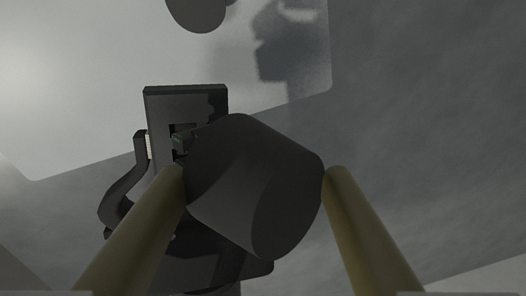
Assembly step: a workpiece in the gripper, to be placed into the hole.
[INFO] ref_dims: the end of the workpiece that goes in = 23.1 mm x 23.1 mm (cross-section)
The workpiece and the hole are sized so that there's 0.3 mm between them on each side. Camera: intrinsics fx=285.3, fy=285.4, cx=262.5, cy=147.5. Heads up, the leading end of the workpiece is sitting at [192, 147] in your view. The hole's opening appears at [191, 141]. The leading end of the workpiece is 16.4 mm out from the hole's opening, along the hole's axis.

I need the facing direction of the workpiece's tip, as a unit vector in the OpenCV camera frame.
[-0.69, -0.32, 0.64]
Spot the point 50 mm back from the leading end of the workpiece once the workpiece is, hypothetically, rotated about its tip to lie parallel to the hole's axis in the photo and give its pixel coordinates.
[198, 197]
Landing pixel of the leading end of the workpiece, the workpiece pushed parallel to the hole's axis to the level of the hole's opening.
[191, 137]
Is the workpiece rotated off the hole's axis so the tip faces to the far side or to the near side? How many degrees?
near side, 3°
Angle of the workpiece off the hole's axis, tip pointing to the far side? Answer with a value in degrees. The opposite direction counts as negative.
-3
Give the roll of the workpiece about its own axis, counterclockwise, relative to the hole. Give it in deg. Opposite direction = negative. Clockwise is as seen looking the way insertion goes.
1
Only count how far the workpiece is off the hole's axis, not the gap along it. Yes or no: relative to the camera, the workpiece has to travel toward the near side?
No
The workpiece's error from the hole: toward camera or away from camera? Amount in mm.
Toward camera, 3.0 mm.
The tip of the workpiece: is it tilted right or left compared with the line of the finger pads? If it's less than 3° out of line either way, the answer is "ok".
left
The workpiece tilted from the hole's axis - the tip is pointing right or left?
left
